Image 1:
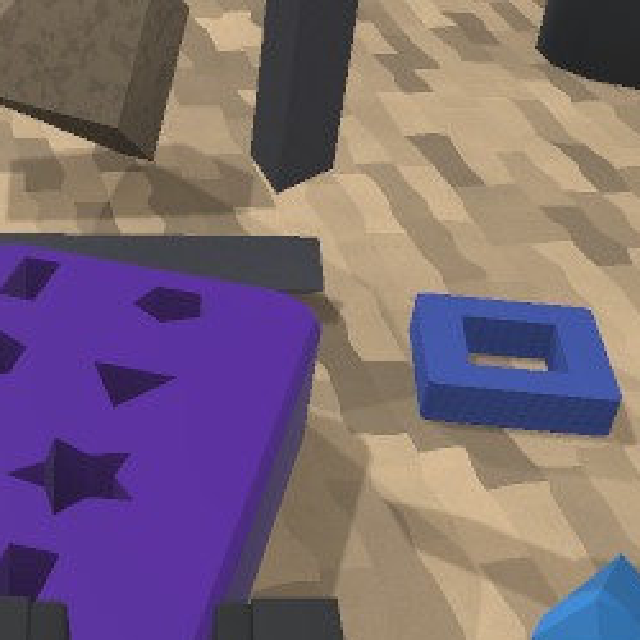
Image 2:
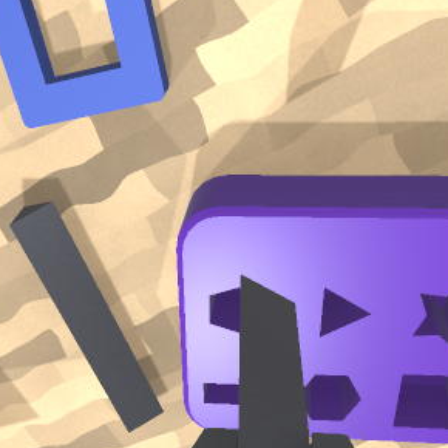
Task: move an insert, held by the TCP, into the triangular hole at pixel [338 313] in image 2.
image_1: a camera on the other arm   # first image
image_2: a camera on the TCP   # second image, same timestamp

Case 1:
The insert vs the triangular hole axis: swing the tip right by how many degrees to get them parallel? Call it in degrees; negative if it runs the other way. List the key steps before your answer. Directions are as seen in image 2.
Tip at (258, 303)
50 mm back along its center line: (261, 435)
If it were straight, that would be at (244, 434)
The difference has a component of 17.1 px right
At about 5.53 px/mm, that's 17.1 / 5.53 = 3.1 mm
Its back end leans asin(3.1 / 50) = 4° that way, so its tip points left
Answer: 4

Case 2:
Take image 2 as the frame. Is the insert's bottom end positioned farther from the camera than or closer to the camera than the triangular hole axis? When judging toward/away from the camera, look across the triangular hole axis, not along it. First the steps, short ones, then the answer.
Image 2: tip at (258, 303), triangular hole at (338, 313)
Image 1: tip at (286, 171), triangular hole at (128, 381)
Let g be the gap along the axis, d the offset away from image 2's camera, and s the offset to the right in image 2
s ≈ -20.2 mm
In image 2 it looks -4.3 mm out along the axis: 0.48 g + 0.87 d + 0.09 s = -4.3
In image 1 it looks 36.8 mm out along the axis: 0.85 g + 0.1 d - 0.51 s = 36.8
Solving: g = 33.7 mm, d = -21.4 mm
Answer: Closer
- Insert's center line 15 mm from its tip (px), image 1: (297, 84)
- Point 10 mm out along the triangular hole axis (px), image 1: (131, 331)
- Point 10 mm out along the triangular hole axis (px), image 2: (339, 331)
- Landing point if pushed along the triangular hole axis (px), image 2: (264, 243)
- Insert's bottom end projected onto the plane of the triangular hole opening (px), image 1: (263, 345)
